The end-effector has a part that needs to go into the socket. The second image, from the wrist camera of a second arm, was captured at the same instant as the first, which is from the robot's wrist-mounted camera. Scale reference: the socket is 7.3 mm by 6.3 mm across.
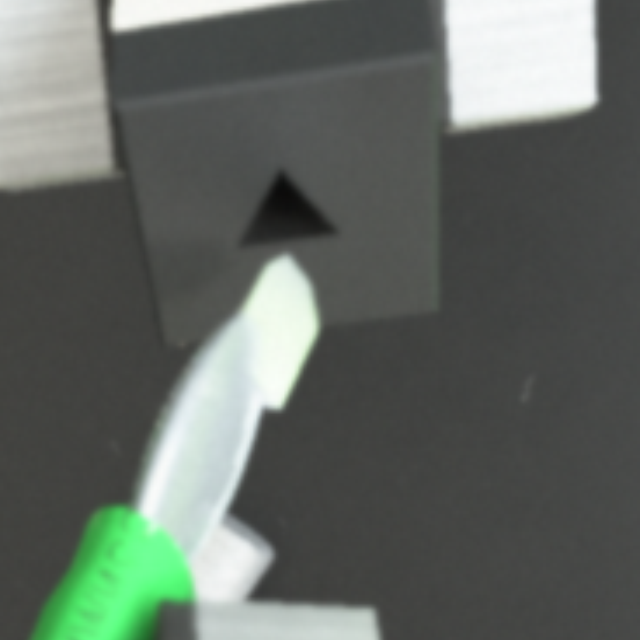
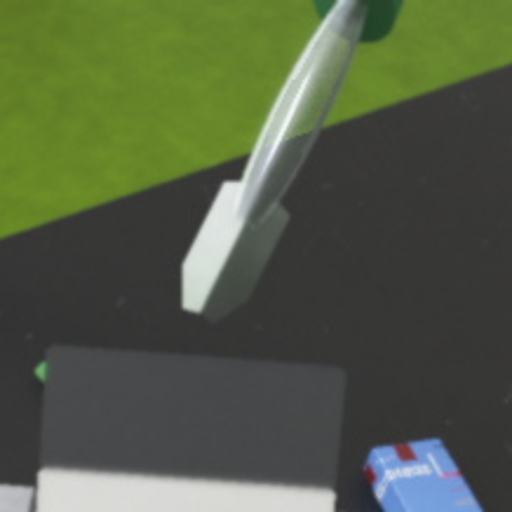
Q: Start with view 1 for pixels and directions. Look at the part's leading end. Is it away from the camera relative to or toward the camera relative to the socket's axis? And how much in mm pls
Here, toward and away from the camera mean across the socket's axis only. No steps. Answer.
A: Away, 1.3 mm
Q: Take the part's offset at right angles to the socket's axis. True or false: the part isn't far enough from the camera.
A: False
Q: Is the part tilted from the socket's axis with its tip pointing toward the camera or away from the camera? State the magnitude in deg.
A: Toward, 1°
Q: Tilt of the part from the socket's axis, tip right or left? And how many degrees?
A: Right, 23°
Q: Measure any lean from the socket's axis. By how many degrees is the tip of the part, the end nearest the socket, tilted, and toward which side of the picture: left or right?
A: 23° to the right
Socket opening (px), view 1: (285, 217)
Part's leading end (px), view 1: (289, 272)
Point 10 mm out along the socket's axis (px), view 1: (293, 318)
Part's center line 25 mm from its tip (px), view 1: (148, 555)
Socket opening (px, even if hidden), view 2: (194, 366)
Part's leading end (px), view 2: (198, 314)
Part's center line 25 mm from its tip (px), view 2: (346, 21)
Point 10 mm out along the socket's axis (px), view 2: (204, 236)
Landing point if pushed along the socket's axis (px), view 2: (194, 367)
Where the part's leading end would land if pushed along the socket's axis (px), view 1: (286, 231)
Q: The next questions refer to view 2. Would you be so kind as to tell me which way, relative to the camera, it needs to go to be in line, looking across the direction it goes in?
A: Toward the camera
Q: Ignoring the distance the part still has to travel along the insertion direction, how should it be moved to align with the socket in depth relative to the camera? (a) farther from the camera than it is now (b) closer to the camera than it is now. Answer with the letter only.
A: b
